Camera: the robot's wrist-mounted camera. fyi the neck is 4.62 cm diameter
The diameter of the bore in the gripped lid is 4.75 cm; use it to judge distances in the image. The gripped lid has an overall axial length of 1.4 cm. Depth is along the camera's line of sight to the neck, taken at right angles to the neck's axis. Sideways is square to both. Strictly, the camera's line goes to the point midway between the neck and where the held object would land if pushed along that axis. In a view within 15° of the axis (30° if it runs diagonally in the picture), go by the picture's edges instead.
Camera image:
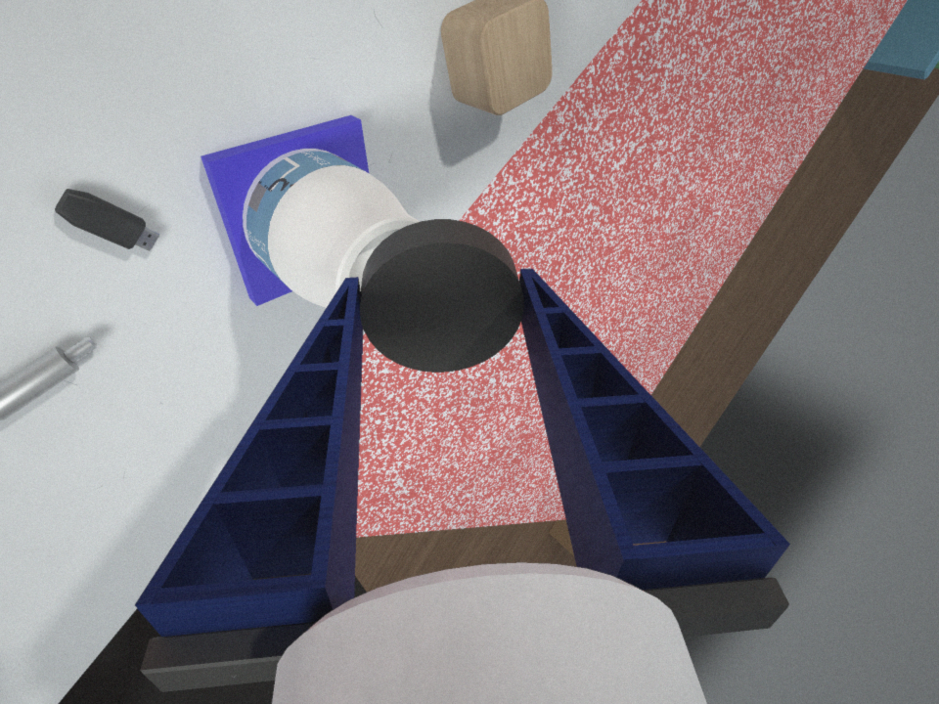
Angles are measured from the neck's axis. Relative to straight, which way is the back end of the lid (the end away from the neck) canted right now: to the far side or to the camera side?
Camera side
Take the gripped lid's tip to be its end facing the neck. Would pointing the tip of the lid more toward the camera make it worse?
No
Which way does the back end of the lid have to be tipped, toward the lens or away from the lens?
Away from the lens
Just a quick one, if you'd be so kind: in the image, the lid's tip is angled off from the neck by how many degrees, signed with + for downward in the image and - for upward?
-27.1°
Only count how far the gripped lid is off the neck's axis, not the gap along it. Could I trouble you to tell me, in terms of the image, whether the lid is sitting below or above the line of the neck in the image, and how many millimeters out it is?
Above, 6.8 mm
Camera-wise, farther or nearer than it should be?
Nearer
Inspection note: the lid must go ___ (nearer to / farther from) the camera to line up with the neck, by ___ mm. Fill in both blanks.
Farther from, 8.4 mm
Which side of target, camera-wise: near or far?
Near.
